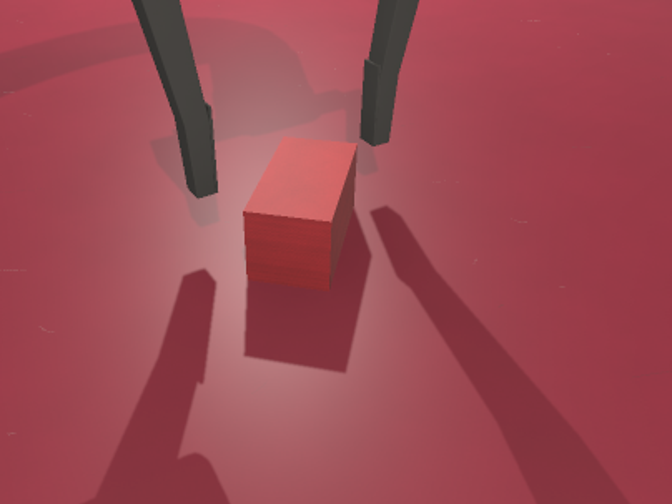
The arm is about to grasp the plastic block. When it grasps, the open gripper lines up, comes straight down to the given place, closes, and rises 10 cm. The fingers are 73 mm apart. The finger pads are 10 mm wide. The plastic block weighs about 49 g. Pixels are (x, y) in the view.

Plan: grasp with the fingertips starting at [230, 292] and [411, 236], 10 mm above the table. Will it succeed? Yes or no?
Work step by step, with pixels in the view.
Way in: clear.
The fingers overlap it by 20 mm from their tips.
They meet a corner or a slope.
That's too steep for friction to hold.
Answer: No
